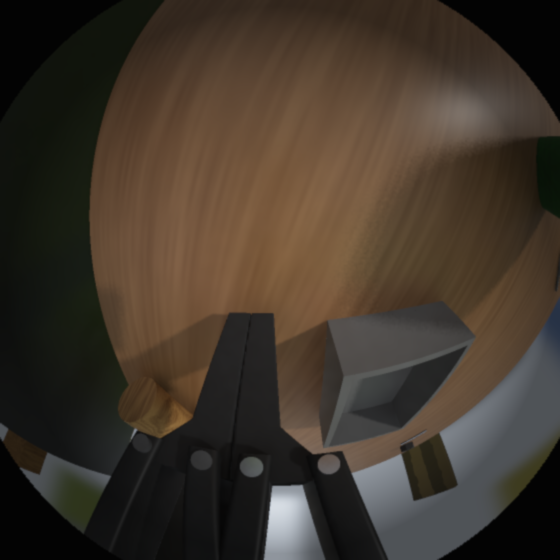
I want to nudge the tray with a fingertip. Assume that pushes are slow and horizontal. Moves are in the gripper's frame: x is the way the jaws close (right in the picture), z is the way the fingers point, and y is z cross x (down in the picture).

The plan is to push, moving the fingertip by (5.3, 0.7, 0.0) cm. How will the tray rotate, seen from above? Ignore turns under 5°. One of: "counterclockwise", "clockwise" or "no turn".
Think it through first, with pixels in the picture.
The push goes from (252, 332) to (368, 340).
In the picture, it goes mostly right.
The center of mass is at (377, 388). Projected to the push's height, it's at (376, 383).
The push's line passes above the center of mass.
Pushing right, above the center of mass, turns it clockwise.
Answer: clockwise

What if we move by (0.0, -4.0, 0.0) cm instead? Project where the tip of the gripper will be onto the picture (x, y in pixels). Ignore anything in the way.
(245, 238)
